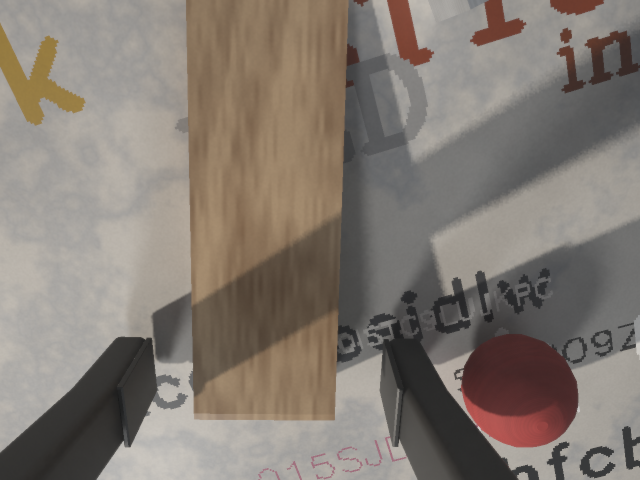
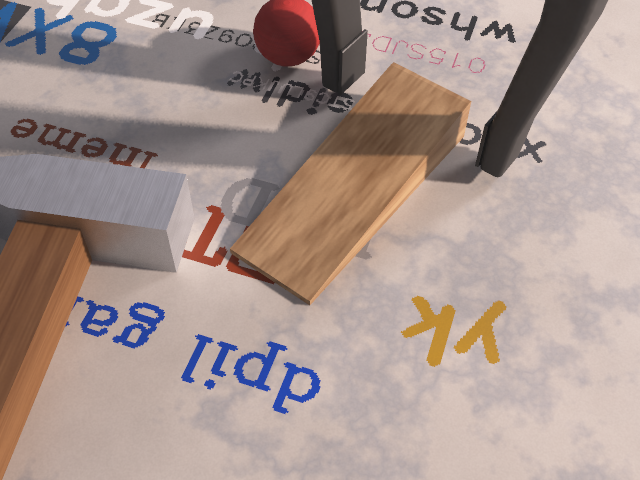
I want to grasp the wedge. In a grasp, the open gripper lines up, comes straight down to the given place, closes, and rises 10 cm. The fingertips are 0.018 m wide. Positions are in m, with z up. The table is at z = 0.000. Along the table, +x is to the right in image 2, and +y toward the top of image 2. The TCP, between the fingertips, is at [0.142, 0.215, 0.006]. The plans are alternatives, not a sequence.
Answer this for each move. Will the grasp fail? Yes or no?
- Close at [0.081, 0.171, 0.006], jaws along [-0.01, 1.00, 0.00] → Yes
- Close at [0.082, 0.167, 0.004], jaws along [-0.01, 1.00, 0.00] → Yes
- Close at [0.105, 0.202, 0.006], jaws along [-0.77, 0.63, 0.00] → Yes
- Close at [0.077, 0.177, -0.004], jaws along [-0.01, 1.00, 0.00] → Yes
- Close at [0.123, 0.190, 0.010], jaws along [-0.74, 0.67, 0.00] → No
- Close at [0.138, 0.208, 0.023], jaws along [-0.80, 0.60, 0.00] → Yes
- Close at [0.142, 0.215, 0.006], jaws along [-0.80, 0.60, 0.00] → No
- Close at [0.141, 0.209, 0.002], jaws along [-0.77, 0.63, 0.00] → No
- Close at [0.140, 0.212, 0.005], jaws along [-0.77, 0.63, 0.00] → No
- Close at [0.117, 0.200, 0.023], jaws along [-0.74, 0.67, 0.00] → Yes
